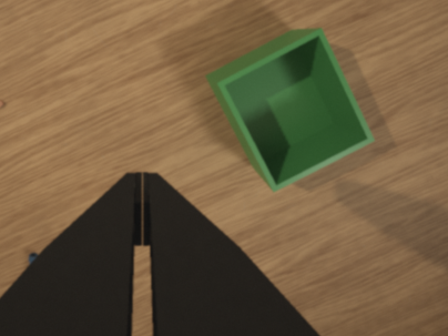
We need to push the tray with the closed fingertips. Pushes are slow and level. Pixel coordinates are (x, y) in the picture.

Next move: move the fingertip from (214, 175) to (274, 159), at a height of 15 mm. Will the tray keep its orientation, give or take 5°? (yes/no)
no
